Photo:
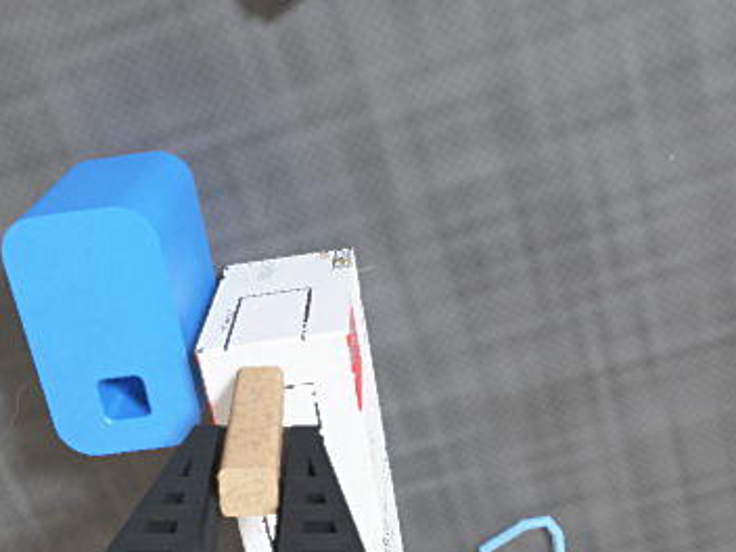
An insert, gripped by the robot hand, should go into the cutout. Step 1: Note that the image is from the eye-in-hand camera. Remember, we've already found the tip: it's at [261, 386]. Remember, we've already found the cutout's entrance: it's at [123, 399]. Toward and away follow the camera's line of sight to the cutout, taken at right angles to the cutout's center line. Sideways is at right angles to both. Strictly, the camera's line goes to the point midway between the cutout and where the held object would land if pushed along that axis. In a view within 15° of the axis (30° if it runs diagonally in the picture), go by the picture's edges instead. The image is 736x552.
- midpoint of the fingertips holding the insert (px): [257, 436]
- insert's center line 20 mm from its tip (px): [254, 439]
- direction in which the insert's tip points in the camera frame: [-0.04, -0.45, 0.89]
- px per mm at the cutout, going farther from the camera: 4.6
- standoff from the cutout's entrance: 7.9 mm
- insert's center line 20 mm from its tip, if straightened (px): [249, 440]
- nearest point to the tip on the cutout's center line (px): [114, 418]
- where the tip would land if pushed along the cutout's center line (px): [265, 368]

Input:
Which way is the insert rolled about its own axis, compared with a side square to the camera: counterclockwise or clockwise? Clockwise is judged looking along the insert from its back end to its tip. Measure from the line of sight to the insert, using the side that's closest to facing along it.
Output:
counterclockwise

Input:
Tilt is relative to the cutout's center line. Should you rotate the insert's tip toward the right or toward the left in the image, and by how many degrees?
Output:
Toward the right, 2°

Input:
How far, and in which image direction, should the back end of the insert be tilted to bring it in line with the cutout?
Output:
2° to the left

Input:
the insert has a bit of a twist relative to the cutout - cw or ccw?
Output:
cw

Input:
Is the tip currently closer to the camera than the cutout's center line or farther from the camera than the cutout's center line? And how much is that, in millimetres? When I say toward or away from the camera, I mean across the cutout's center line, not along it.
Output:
16.1 mm closer

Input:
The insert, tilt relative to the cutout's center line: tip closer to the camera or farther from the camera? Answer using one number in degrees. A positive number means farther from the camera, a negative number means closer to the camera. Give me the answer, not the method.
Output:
1
